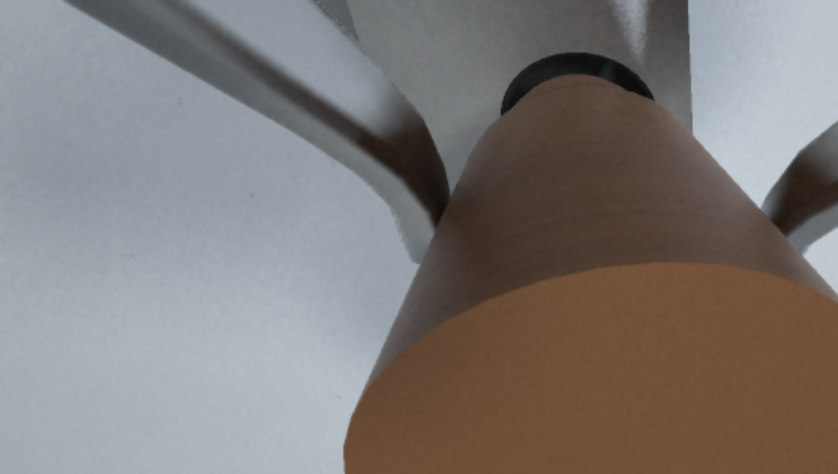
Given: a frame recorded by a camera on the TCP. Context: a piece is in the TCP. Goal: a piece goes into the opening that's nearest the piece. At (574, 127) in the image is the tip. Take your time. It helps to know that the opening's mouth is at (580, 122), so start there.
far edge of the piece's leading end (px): (569, 175)
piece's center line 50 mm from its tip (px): (618, 402)
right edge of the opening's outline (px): (651, 130)
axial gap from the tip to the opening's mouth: 4.1 mm
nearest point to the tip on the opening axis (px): (578, 138)
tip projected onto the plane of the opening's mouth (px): (575, 111)
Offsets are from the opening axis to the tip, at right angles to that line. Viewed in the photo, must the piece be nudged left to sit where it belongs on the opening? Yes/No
No
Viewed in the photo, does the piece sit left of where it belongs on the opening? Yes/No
Yes
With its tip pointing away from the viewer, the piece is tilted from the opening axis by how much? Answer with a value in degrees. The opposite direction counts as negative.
0
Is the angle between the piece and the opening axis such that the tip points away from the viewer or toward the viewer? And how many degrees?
0°
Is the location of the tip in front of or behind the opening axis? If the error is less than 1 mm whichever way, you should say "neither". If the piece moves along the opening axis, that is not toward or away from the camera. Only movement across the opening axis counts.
in front
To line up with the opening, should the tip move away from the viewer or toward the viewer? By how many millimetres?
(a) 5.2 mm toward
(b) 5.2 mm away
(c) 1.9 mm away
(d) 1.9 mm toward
c
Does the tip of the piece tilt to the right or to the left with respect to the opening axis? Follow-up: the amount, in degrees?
left, 9°
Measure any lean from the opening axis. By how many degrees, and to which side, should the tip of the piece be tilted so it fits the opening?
9° to the right
